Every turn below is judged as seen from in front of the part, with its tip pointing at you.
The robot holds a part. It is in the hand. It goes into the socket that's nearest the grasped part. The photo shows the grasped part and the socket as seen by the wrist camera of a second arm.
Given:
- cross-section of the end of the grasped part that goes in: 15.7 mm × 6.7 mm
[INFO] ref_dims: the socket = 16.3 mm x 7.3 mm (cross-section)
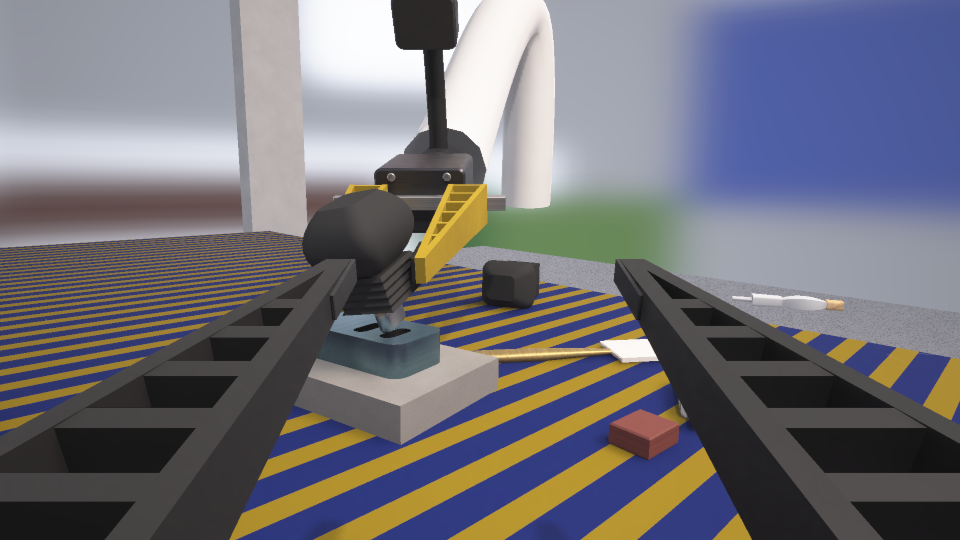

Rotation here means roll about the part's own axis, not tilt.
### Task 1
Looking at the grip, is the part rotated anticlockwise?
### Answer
yes
